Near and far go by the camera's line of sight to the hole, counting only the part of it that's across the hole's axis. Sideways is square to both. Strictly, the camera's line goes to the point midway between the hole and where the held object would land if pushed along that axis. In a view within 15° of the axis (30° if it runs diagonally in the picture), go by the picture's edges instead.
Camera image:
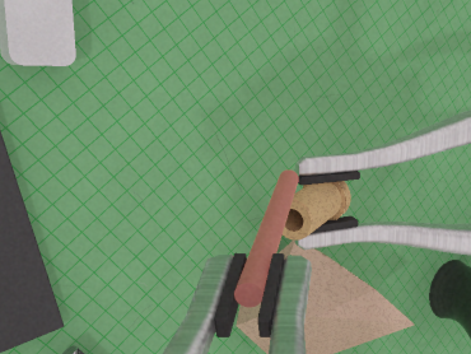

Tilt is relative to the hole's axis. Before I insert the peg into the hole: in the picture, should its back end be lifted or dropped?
Lifted
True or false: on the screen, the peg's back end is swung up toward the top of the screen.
False
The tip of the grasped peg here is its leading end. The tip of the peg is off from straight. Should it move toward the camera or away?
toward
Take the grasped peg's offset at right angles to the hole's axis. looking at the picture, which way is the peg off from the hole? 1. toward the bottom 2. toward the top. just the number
2
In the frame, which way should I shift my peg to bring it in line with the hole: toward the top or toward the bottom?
bottom
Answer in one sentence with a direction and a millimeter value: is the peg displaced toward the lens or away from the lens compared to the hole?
It is displaced 6.5 mm toward the lens.
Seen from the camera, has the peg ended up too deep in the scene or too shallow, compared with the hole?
Too shallow
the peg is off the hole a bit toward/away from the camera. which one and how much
toward, 6.5 mm
